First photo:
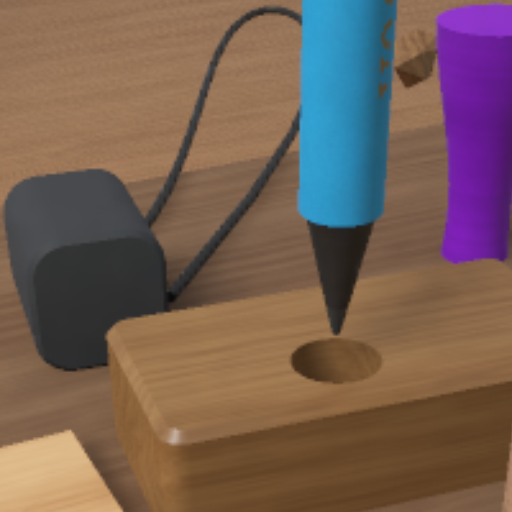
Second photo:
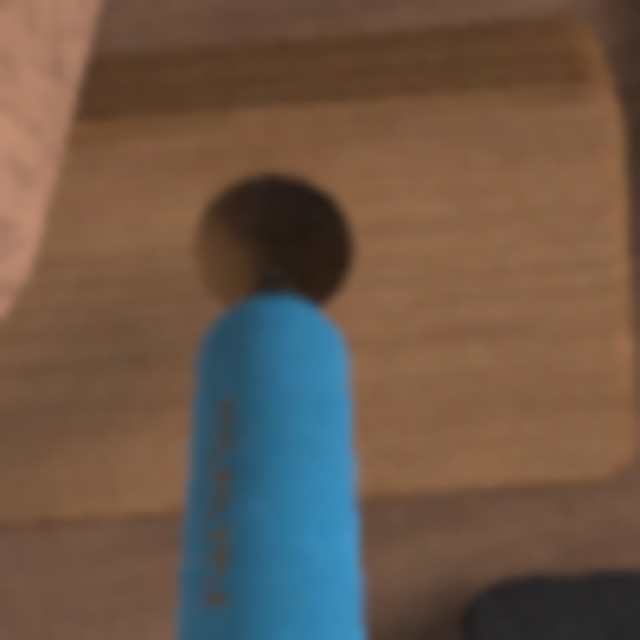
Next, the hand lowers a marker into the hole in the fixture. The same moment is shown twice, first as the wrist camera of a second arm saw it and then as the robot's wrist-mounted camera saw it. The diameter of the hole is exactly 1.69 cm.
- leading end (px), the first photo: (336, 333)
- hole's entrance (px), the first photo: (336, 360)
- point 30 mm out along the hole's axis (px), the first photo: (341, 203)
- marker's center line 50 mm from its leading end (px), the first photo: (347, 49)
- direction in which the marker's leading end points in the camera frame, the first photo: [0.03, 0.79, 0.61]
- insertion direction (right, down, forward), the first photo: [0.03, 0.81, 0.59]
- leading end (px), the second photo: (273, 273)
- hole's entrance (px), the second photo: (273, 249)
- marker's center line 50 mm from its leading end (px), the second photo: (271, 491)
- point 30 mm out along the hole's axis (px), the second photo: (272, 371)
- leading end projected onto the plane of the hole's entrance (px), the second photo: (273, 253)
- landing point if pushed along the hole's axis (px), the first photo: (335, 359)
